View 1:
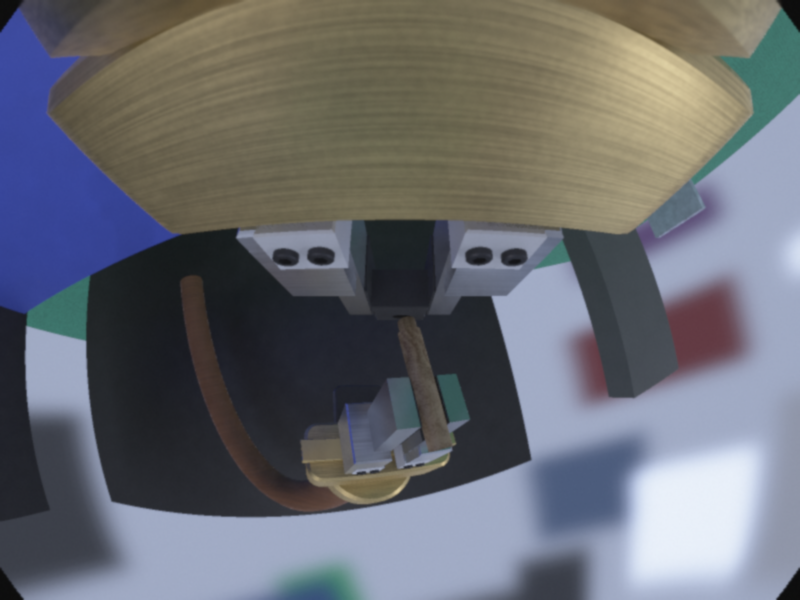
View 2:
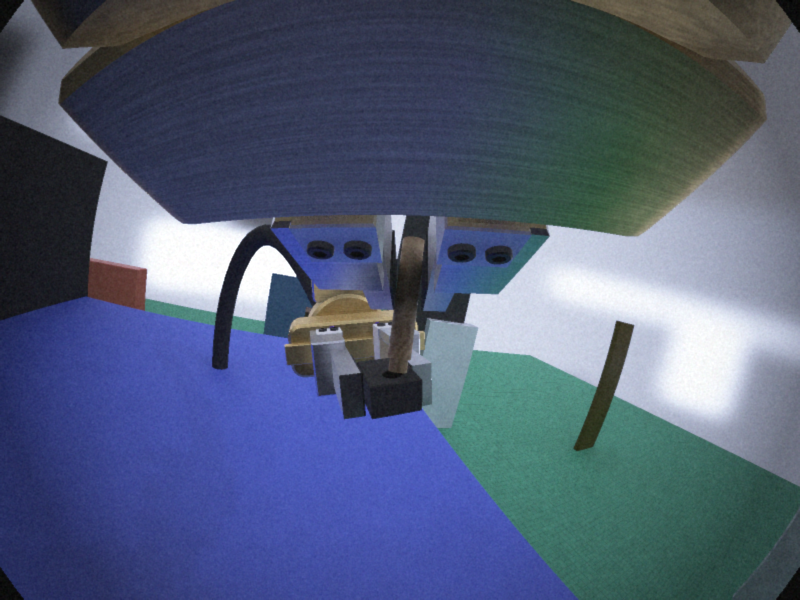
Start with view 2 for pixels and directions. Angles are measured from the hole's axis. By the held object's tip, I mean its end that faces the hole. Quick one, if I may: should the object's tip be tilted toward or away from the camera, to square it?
Away
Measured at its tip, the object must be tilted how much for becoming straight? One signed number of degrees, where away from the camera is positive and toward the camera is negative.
+18°
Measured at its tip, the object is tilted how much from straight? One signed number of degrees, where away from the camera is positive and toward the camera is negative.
-18°
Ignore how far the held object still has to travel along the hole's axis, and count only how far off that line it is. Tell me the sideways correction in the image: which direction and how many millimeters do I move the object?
Left, 2.3 mm
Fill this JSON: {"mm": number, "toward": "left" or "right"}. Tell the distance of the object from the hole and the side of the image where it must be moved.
{"mm": 2.3, "toward": "left"}
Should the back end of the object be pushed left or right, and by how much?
Left, 9°
